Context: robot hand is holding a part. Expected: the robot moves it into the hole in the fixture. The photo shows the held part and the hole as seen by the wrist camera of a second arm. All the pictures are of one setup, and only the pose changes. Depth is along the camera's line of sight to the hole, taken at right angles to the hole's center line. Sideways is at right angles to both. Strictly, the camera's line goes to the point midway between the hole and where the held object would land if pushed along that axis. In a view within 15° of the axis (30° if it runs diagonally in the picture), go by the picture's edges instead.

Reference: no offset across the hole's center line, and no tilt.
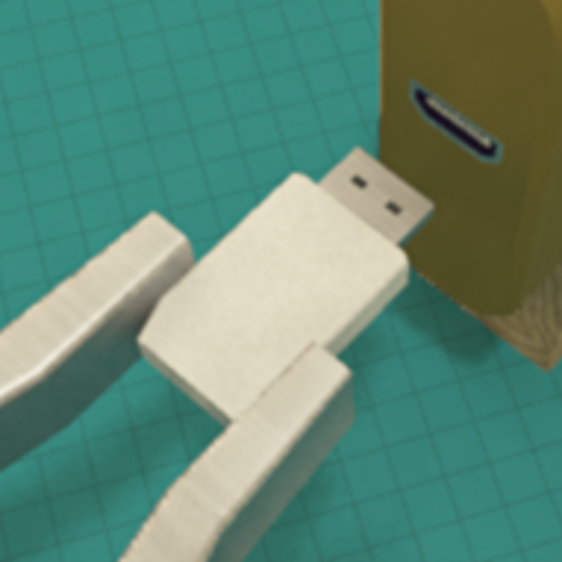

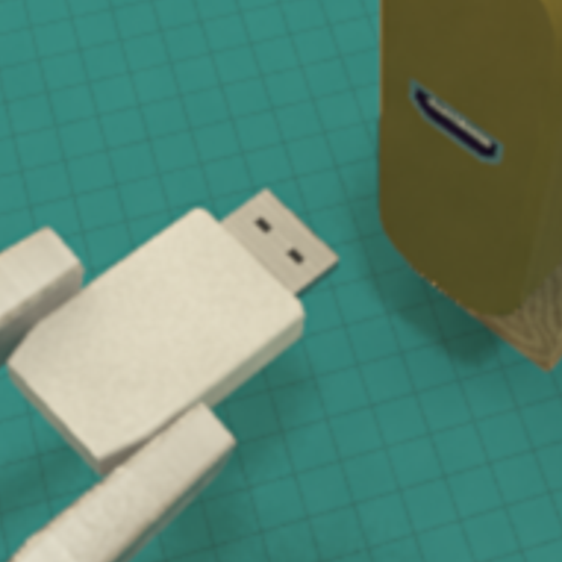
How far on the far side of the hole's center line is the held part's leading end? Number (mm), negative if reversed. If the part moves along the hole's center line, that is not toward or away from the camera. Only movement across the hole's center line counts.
-1.4
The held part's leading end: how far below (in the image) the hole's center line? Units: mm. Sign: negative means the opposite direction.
-4.2
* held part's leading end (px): (302, 231)

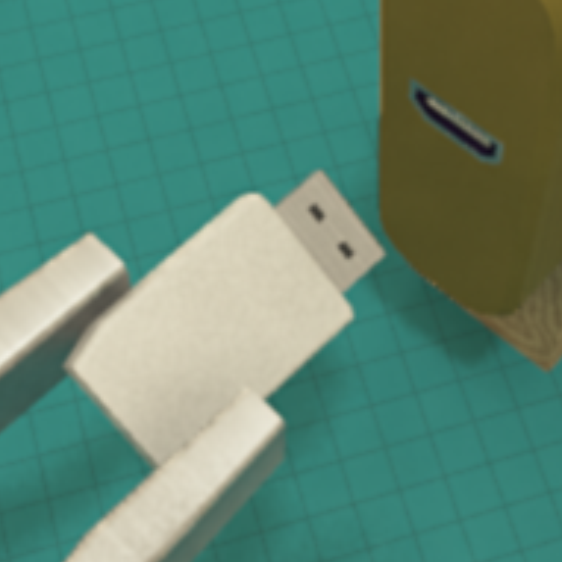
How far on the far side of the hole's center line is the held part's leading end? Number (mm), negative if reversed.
-4.5
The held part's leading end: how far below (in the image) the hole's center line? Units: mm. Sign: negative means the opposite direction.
-1.7
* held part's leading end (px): (348, 212)

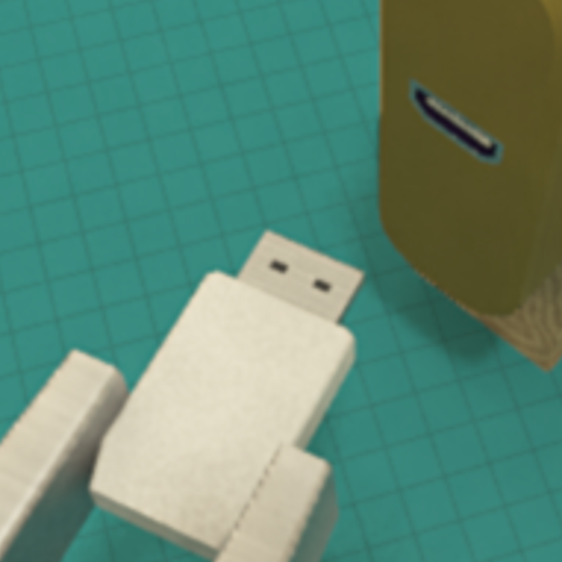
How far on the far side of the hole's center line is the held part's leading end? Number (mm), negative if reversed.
-4.6
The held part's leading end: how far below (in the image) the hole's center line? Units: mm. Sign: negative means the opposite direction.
-0.3
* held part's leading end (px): (316, 259)

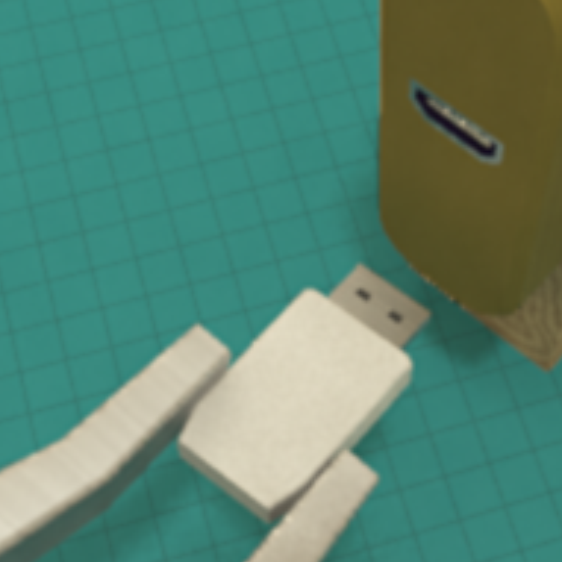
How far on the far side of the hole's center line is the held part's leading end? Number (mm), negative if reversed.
26.9
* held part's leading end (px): (395, 294)

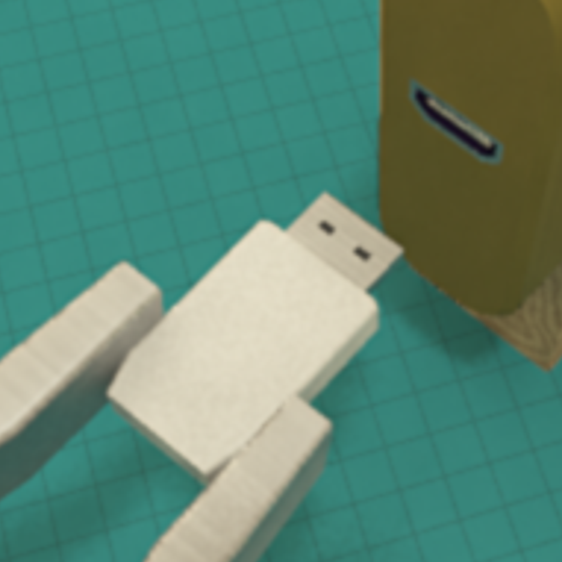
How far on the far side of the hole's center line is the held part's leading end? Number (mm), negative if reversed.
1.9
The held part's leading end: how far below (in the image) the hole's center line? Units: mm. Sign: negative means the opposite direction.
1.3
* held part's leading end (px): (364, 228)

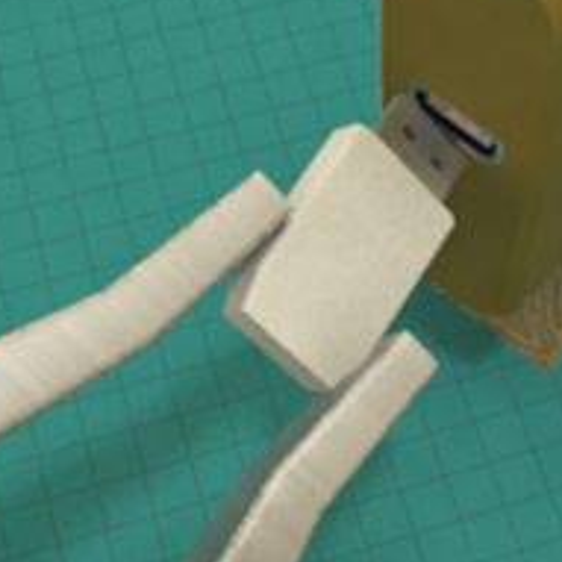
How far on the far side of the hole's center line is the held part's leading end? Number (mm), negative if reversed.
4.2
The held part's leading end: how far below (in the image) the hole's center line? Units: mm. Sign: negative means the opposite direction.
-2.3
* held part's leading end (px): (428, 129)

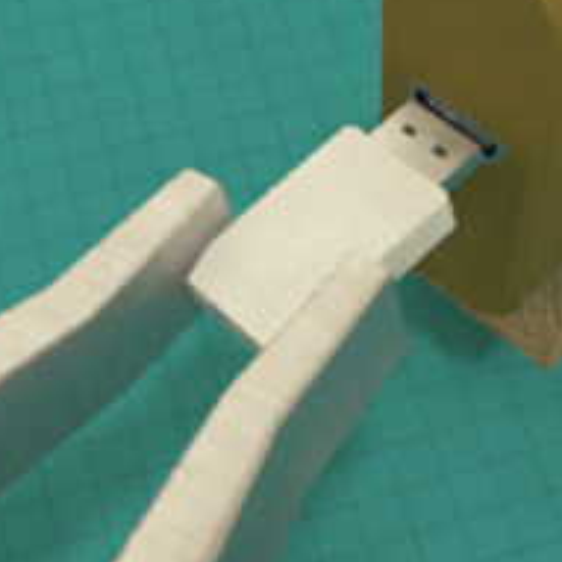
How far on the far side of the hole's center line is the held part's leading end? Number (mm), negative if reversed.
-2.4
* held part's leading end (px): (449, 132)
